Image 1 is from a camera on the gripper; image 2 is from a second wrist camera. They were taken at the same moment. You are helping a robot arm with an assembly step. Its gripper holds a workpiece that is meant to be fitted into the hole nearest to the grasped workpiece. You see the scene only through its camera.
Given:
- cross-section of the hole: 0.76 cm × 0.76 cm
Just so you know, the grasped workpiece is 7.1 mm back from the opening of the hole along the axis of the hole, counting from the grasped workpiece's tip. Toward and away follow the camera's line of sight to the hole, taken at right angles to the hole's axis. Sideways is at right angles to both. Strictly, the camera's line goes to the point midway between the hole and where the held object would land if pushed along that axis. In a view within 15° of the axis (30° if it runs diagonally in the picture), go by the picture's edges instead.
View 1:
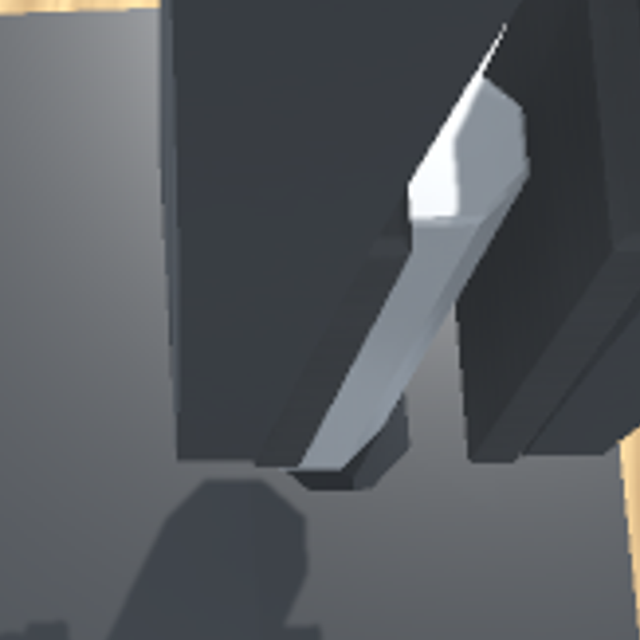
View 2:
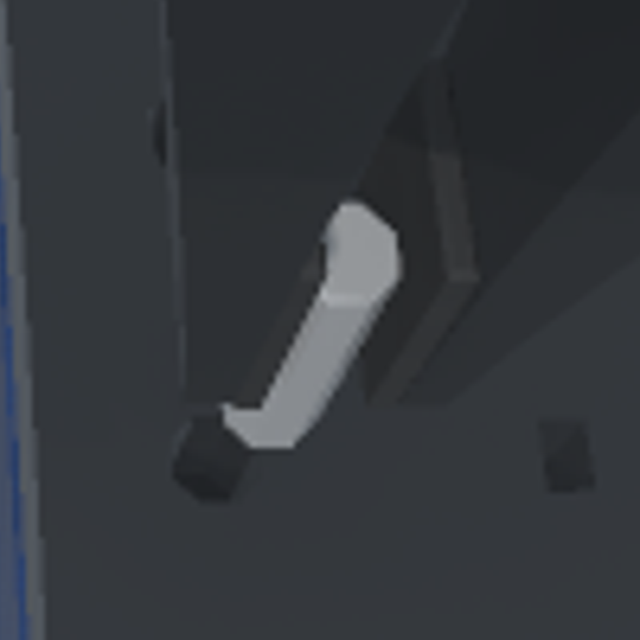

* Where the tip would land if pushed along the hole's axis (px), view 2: x=250, y=439
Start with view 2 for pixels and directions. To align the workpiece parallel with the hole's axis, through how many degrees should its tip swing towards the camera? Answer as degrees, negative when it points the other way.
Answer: 1.4
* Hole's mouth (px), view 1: x=334, y=421
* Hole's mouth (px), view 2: x=216, y=458
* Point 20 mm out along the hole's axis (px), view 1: x=420, y=262
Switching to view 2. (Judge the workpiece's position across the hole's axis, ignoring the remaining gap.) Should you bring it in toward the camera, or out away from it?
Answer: In toward the camera
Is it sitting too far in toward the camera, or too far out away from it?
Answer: Too far out away from it
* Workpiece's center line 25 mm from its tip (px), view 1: x=423, y=167
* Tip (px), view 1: x=305, y=402
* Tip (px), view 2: x=267, y=405
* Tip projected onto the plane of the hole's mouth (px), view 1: x=280, y=453
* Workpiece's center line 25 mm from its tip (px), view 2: x=337, y=266
